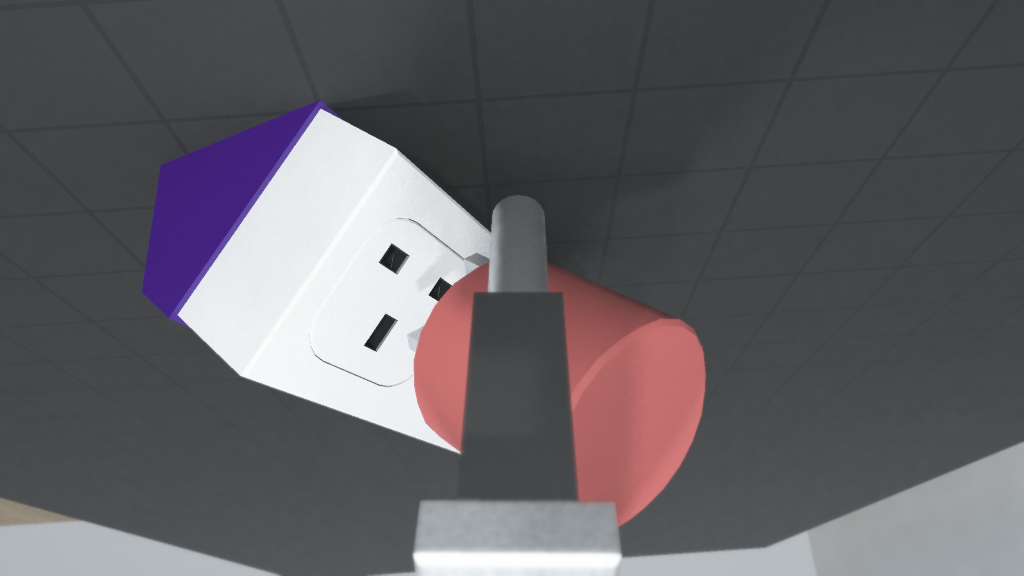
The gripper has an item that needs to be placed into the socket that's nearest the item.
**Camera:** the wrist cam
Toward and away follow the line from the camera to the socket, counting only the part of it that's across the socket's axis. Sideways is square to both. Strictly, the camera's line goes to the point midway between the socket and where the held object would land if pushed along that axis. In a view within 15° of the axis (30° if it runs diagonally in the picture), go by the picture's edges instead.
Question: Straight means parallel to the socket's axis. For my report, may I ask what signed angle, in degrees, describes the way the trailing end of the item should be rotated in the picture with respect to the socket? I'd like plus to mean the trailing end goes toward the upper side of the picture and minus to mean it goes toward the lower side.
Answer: -3°
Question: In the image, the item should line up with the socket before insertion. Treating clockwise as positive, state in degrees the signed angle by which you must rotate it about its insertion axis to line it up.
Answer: -40°
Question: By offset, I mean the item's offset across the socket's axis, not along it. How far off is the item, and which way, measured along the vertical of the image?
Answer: 4.1 mm toward the top
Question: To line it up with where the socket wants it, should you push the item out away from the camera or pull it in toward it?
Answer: Pull in
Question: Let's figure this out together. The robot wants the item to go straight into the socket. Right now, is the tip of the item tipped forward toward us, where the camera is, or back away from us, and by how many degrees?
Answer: Back away from us, 10 degrees.
